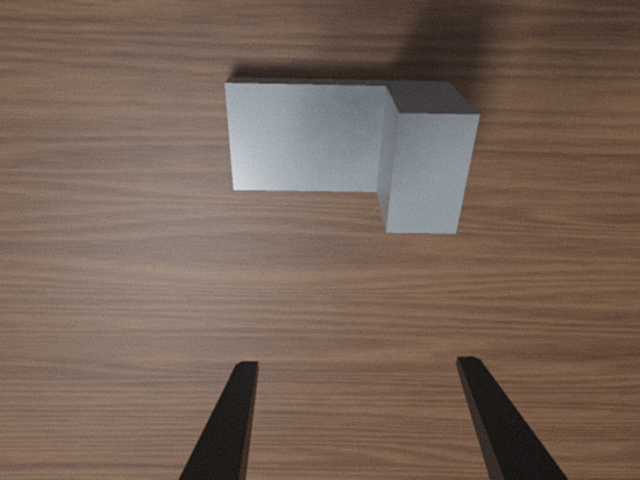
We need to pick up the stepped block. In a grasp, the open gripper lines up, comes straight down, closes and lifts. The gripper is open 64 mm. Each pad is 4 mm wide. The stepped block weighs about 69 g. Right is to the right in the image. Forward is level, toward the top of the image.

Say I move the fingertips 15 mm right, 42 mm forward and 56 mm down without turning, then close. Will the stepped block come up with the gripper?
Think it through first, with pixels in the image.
Open fingertips: [306, 173] and [477, 169]
Their height above the table: 30 mm
Way in: clear.
The fingers overlap it by 13 mm from their tips.
Width at the pads: 25 mm
Once gripped, the pads press on it head-on.
Weight: about 69 g
Center of mass: [378, 148], 14 mm horizontally from the middle of where it's gripped
The pads can hold that.
Answer: Yes.
